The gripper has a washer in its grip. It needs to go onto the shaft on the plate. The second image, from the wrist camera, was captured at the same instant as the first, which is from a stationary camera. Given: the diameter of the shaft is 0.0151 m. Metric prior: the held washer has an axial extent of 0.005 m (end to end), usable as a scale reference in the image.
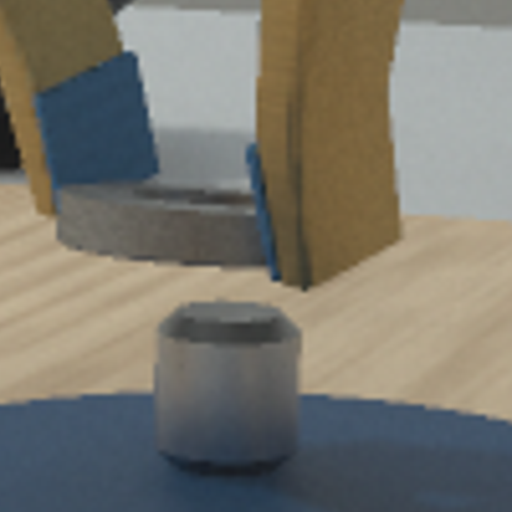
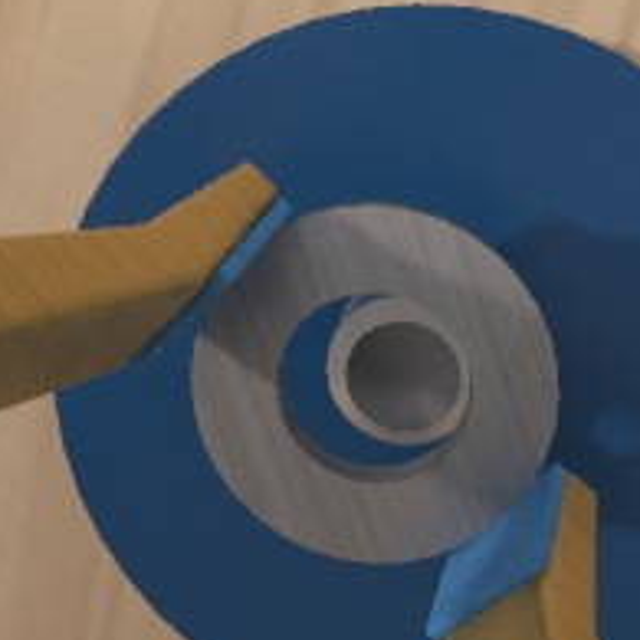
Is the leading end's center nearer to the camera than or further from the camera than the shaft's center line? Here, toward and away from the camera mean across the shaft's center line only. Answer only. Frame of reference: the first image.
Further
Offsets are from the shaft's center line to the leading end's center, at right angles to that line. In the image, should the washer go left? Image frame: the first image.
No
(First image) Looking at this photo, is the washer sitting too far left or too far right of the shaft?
It's sitting too far left.
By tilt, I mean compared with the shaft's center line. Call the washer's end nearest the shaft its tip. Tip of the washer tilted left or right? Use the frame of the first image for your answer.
Left
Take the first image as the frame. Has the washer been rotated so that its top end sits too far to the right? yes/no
yes
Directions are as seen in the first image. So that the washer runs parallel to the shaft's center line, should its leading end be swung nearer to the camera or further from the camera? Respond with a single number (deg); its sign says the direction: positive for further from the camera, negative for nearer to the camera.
+4
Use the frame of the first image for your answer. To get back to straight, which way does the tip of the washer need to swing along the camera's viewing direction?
Away from the camera
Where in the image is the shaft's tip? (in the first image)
[228, 311]
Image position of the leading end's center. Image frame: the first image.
[210, 250]
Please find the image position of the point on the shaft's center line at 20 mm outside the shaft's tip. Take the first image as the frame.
[232, 119]
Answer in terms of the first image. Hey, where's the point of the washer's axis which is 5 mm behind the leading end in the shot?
[213, 202]
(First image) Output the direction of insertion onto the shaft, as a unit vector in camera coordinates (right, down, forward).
[-0.01, 0.99, 0.13]
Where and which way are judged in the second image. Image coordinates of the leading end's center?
[376, 376]
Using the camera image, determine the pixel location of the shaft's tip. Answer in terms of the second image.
[403, 377]
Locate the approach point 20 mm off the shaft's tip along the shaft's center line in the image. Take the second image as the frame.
[390, 447]
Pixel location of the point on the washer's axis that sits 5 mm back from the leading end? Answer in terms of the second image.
[374, 388]
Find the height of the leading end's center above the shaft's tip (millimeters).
6.0 mm
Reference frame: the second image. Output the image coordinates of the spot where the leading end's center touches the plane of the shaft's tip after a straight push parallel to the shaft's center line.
[380, 359]
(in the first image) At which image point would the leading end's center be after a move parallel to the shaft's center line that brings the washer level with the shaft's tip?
[209, 307]
